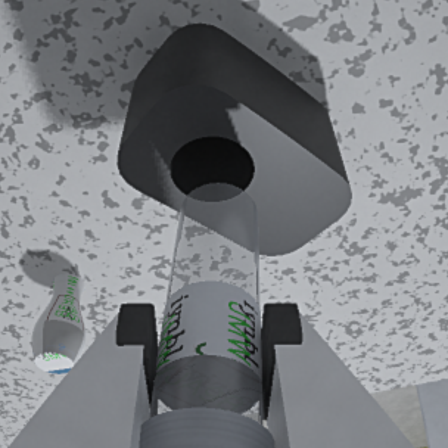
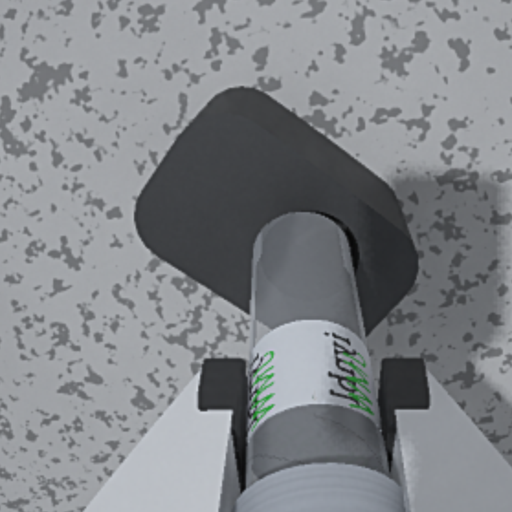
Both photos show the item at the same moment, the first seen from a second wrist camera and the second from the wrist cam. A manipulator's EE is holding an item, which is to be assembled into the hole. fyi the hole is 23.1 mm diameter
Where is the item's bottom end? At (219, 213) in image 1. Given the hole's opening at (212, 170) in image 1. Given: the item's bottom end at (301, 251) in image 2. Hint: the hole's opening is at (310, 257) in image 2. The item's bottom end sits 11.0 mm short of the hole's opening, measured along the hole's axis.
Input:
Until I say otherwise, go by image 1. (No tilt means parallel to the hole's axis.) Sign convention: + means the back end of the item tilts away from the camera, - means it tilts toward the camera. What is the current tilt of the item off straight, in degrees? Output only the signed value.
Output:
-8
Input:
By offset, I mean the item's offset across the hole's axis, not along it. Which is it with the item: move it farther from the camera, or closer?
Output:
Move it closer to the camera, 6.0 mm.
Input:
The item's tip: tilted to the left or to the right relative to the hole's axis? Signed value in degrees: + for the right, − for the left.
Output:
3
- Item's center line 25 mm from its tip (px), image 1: (214, 275)
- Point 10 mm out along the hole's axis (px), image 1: (212, 194)
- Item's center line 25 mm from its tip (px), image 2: (305, 321)
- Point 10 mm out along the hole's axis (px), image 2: (309, 274)
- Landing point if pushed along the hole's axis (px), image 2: (301, 233)
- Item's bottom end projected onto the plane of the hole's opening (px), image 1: (218, 187)
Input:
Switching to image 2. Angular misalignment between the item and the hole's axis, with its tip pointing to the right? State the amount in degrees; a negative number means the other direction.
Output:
-3
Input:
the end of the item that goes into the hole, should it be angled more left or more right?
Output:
right
